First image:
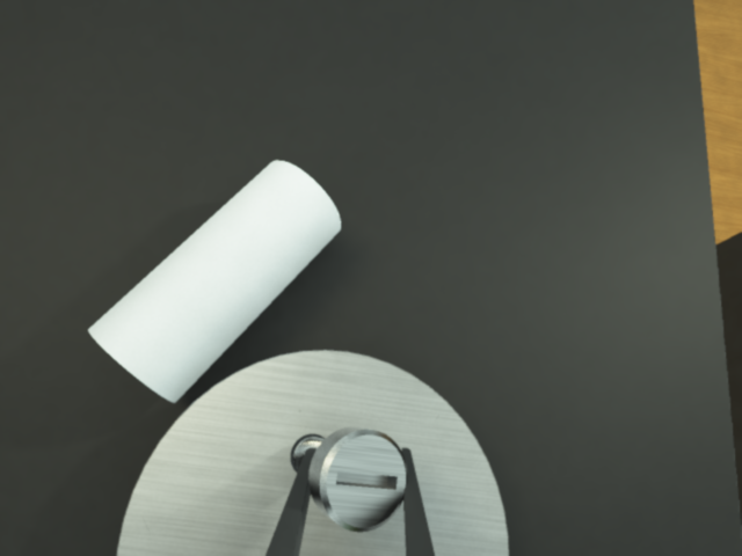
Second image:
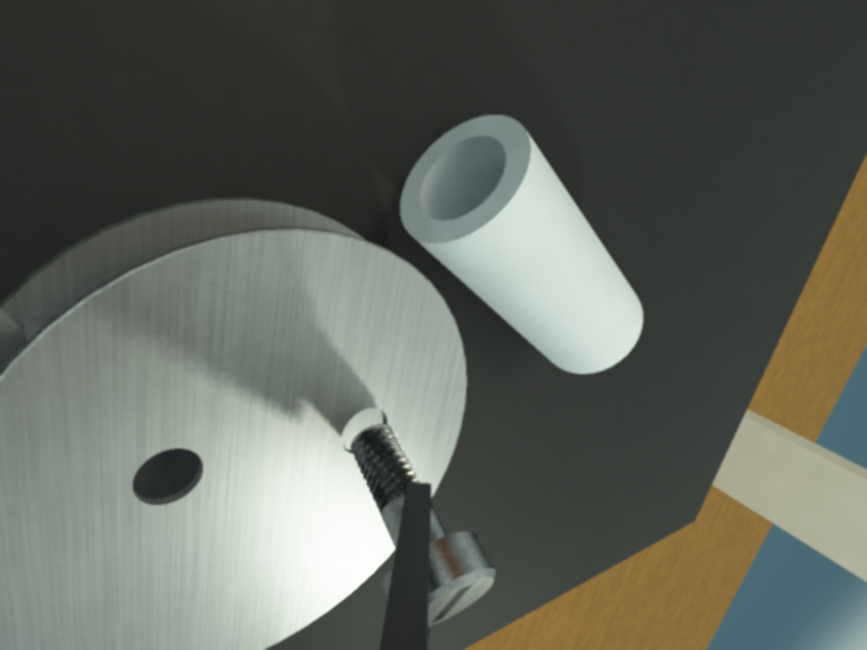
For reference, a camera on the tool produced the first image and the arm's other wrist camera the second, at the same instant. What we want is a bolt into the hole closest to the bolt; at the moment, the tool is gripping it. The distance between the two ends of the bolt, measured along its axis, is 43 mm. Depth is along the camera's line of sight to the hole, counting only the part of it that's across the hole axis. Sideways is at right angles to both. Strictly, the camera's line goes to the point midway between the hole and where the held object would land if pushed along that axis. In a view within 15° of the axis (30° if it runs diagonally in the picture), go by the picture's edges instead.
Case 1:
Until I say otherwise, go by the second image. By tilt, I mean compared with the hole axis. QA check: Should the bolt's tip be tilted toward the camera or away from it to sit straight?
The tip should be tilted 11° away from the camera.

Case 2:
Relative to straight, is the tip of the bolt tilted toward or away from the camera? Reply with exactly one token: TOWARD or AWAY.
TOWARD

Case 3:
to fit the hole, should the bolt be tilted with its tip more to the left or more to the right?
left

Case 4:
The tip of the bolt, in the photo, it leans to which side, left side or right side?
right
